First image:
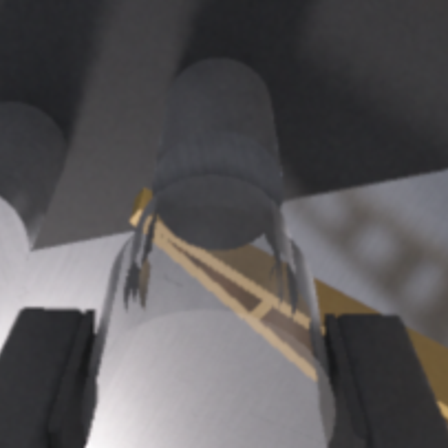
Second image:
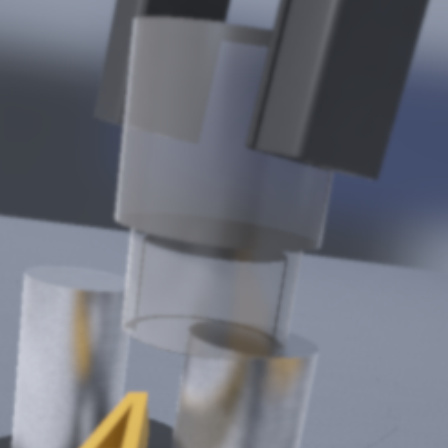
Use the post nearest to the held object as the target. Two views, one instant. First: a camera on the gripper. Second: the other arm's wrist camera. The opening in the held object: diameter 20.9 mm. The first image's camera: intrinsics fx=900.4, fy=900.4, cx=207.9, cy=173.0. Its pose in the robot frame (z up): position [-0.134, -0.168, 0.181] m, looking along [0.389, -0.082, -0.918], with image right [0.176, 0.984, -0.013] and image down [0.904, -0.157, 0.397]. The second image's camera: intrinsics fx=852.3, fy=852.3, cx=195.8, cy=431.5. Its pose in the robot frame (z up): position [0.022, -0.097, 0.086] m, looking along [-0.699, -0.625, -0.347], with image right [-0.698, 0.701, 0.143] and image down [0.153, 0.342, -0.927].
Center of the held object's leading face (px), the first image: (211, 245)
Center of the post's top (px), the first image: (217, 192)
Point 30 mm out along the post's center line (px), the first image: (217, 294)
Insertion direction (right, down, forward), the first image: [0.01, -0.40, 0.92]
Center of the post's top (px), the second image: (253, 338)
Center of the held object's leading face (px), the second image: (203, 336)
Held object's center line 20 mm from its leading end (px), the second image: (222, 198)
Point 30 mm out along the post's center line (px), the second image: (288, 134)
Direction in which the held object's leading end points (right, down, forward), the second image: [-0.13, 0.93, 0.36]
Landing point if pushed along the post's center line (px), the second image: (203, 338)
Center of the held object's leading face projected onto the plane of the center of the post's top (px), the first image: (211, 243)
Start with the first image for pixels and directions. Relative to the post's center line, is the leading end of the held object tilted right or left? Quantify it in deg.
0 deg
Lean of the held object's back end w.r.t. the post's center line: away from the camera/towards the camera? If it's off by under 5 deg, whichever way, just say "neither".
neither
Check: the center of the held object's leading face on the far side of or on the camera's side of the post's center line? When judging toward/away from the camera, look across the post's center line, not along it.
Far side
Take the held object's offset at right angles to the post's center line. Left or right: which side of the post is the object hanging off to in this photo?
left
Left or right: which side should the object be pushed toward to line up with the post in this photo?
right
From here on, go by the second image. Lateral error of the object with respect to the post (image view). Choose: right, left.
Left
